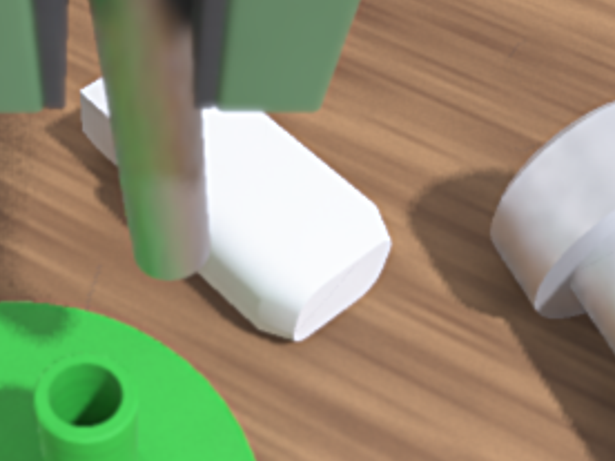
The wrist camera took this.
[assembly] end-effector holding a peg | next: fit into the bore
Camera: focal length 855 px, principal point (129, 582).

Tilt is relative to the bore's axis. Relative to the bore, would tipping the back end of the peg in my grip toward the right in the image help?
Yes

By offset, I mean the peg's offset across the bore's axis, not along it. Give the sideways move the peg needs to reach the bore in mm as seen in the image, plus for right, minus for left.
-10.8 mm

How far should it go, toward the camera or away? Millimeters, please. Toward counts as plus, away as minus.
+14.0 mm

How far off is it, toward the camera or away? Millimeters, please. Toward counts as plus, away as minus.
-14.0 mm

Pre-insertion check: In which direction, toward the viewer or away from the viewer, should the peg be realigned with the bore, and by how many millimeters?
Toward the viewer, 14.0 mm
